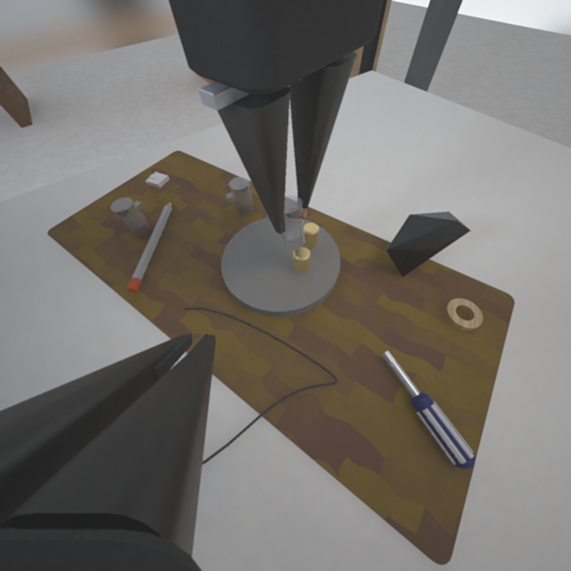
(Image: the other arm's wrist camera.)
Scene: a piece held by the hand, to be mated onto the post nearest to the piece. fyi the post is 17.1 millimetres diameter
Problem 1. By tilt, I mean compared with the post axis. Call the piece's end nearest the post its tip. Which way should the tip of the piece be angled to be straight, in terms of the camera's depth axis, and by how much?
Away from the camera, 6.3°

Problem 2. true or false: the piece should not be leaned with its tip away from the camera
false

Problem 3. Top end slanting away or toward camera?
away

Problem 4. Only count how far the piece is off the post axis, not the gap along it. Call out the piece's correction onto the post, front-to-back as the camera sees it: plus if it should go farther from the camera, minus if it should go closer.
-6 mm

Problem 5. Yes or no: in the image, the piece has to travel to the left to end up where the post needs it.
No

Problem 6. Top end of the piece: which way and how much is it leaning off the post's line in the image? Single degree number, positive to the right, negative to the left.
-6.4°

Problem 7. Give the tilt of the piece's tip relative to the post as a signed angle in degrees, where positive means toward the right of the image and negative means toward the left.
+6.4°

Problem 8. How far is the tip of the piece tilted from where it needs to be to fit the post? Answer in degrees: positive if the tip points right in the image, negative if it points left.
+6.4°
